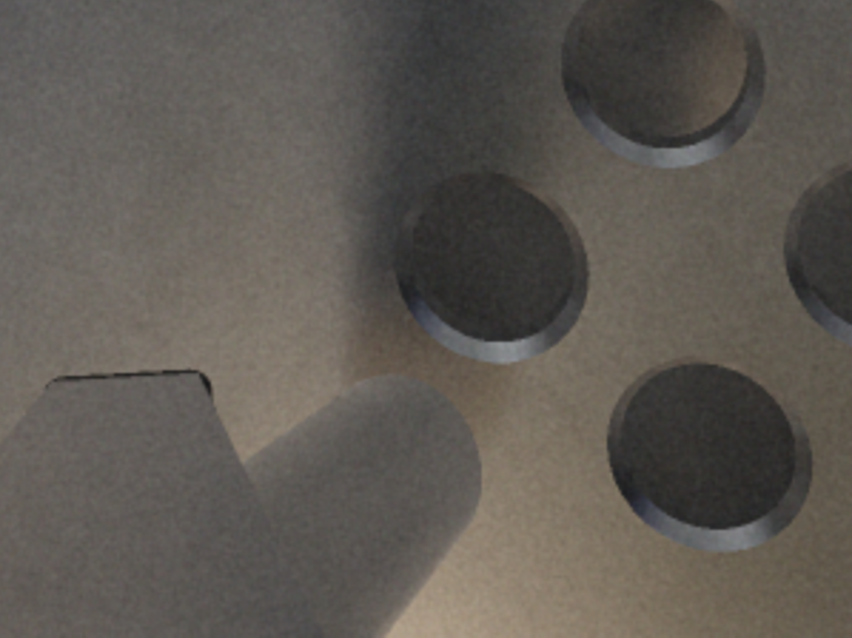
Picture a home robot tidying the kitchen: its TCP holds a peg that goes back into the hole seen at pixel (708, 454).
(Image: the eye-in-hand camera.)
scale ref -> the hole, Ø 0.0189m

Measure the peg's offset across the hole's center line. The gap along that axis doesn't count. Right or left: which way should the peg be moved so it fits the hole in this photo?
right
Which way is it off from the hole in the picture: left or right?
Left
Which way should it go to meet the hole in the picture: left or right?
Right
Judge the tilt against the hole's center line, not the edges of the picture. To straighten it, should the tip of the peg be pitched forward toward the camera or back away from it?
The tip should be pitched forward toward the camera.
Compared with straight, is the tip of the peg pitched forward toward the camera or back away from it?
The tip is pitched back away from the camera.
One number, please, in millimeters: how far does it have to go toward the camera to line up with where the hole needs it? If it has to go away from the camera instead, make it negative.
+1.6 mm
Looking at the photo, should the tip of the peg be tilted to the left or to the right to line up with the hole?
To the left.
